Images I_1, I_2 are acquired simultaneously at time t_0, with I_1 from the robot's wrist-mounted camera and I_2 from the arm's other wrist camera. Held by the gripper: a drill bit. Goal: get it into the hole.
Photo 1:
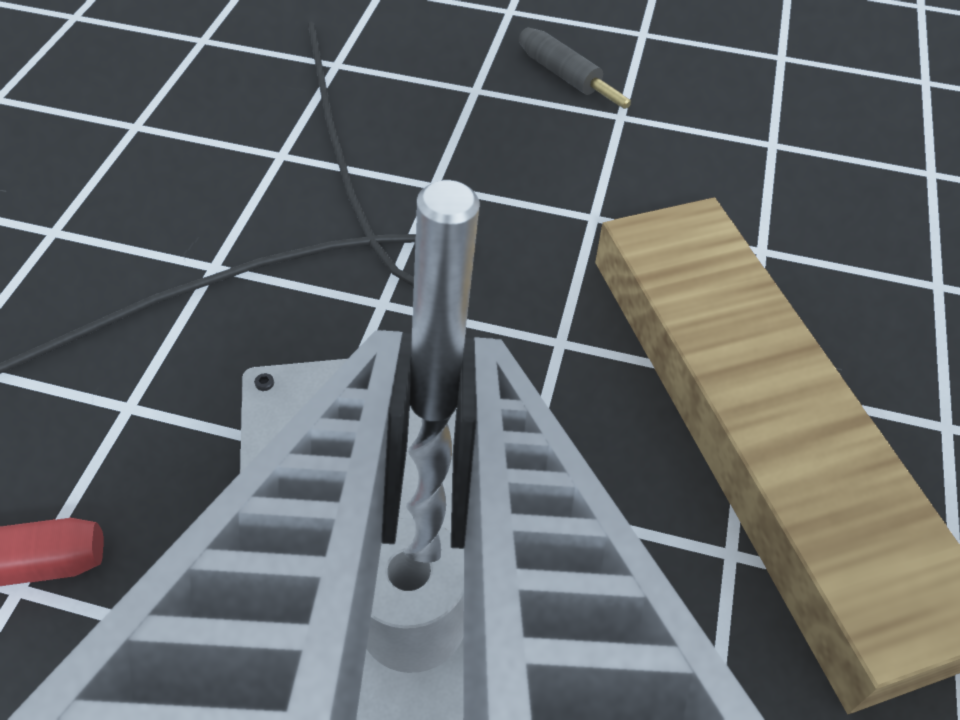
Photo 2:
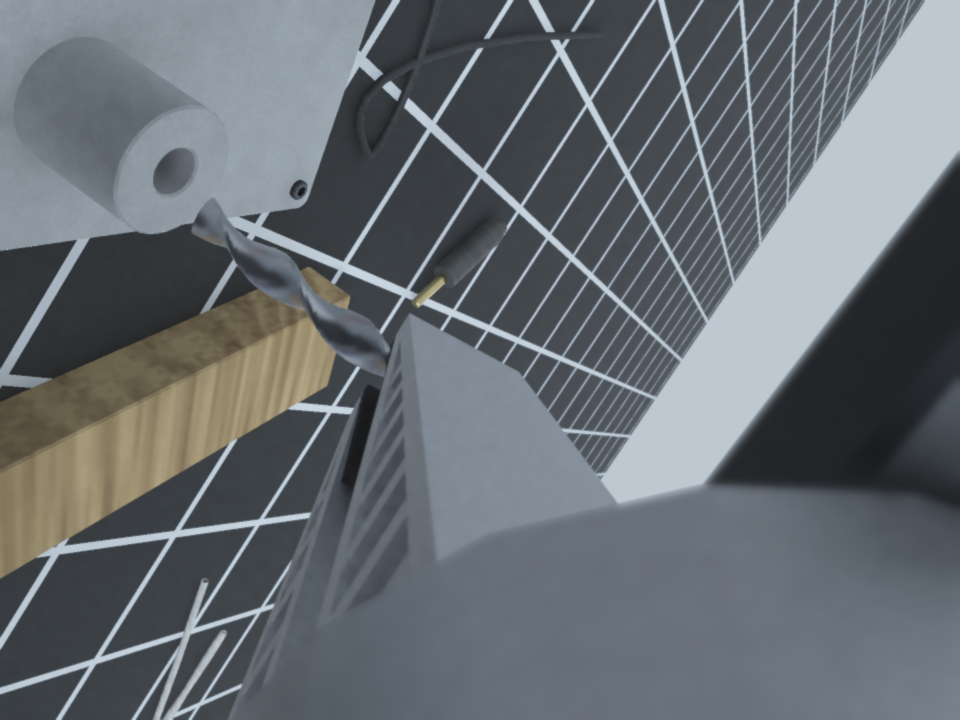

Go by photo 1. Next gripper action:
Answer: Tilt the drill bit's back end 3.2° left, pivoting on its leading end. Shift the drill bit 0.3 cm left and 0.1 cm farther from the camera. Then slide it straight in.
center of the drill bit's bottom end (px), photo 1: [422, 554]
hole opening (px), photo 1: [409, 569]
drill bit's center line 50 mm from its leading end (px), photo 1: [434, 391]
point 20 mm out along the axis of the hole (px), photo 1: [405, 519]
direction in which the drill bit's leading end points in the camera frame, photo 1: [-0.08, 0.61, 0.78]
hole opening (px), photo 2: [175, 172]
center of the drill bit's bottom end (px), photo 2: [203, 215]
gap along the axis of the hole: 0.9 cm
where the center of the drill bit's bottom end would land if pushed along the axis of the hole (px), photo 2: [165, 187]
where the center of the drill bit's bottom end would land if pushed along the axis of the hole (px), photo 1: [423, 575]
